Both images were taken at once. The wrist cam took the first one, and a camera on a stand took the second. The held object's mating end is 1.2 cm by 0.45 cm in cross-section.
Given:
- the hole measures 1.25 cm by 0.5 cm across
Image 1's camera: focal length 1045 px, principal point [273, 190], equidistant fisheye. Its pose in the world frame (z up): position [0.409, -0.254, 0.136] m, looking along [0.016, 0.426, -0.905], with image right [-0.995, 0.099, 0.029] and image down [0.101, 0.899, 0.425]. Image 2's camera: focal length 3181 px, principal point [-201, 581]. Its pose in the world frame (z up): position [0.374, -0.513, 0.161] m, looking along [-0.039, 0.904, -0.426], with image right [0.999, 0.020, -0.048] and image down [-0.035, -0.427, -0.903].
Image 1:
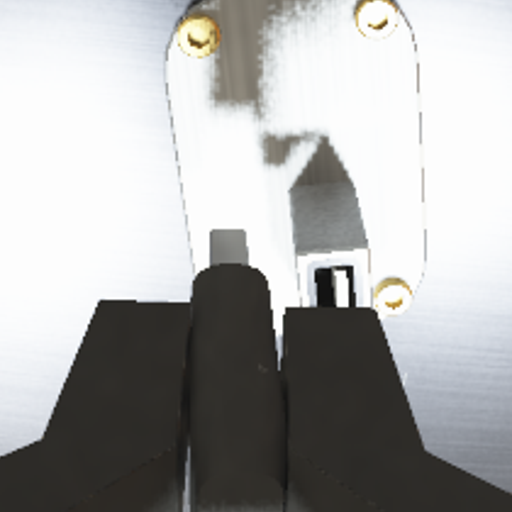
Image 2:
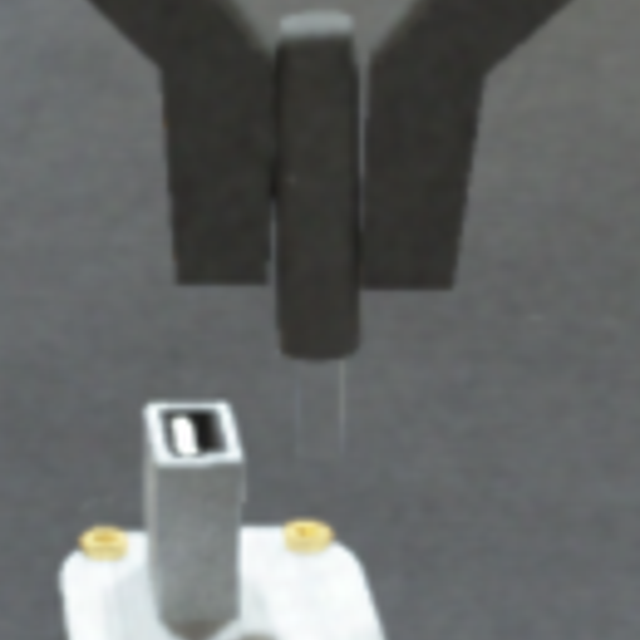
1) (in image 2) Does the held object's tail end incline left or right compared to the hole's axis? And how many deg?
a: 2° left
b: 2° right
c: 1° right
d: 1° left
a
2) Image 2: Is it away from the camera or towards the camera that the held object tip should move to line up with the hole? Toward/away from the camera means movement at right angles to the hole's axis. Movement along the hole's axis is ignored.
away
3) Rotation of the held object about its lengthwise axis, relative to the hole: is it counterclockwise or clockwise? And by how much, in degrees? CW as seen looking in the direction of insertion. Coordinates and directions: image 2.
clockwise, 8°
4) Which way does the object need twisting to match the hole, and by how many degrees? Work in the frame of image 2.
Counterclockwise, 8°
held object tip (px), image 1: [227, 271]
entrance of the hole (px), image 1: [336, 307]
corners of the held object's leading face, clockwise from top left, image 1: [209, 228], [246, 228], [243, 313], [208, 313]
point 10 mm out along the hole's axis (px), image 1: [343, 351]
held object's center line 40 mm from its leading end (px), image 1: [237, 487]
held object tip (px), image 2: [320, 437]
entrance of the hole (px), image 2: [193, 431]
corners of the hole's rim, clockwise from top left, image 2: [166, 410], [210, 409], [220, 452], [175, 453]
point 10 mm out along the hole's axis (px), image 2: [193, 347]
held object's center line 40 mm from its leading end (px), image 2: [316, 83]
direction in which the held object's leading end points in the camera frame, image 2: [0.08, 0.90, 0.43]
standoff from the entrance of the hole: 2 mm
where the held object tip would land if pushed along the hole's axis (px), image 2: [320, 455]
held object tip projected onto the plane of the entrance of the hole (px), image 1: [227, 263]
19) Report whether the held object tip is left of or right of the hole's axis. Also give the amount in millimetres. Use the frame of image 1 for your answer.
left, 13 mm
